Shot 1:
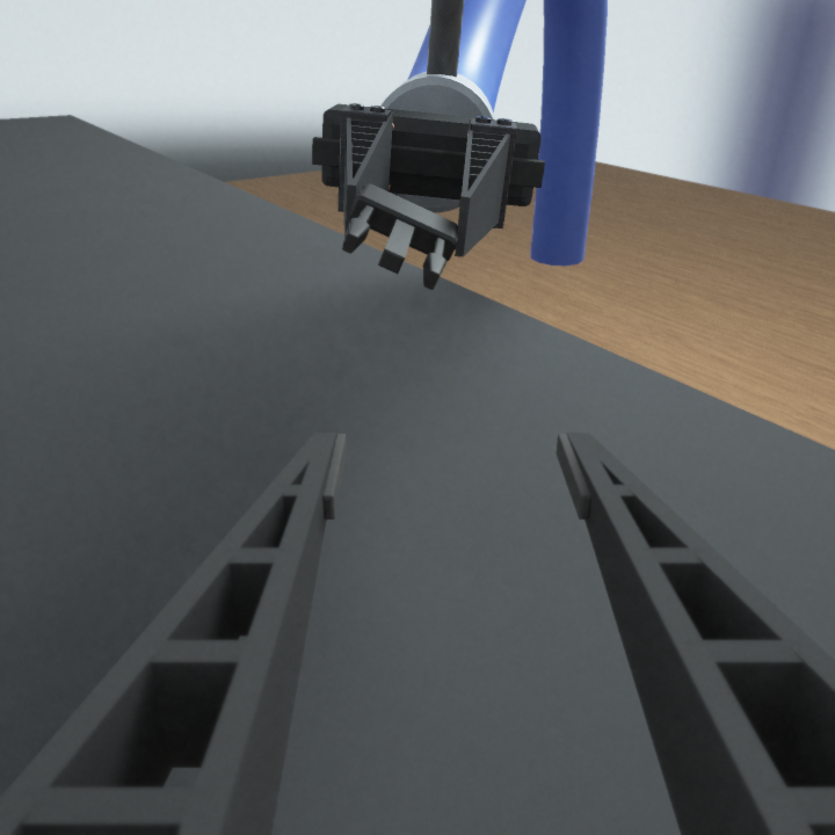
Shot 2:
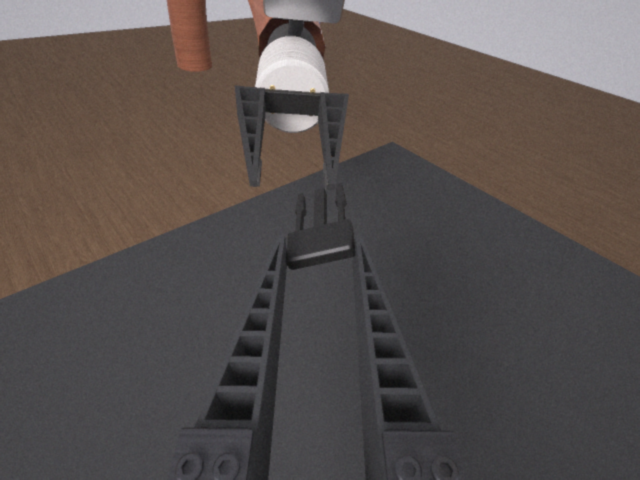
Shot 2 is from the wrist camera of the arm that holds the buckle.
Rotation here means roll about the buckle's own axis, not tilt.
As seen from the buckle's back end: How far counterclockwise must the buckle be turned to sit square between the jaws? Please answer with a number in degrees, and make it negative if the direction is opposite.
-18.7
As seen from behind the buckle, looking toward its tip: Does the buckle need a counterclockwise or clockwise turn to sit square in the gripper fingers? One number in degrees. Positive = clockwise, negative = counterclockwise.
18.7
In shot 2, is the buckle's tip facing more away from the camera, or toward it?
away
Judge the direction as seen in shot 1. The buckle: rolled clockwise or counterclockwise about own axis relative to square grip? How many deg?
18.7 deg clockwise
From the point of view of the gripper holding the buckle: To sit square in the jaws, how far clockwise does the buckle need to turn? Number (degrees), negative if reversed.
18.7
